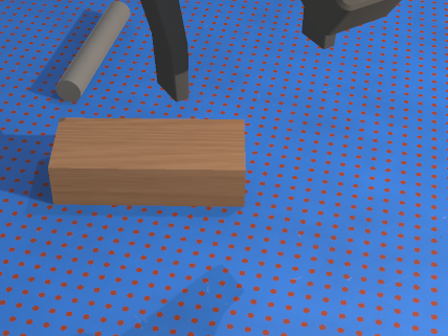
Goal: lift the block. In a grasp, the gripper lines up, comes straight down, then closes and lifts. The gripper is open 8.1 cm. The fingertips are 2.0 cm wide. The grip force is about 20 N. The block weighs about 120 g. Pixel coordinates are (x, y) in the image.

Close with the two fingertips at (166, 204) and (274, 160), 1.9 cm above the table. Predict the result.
It slips out as the fingers close.
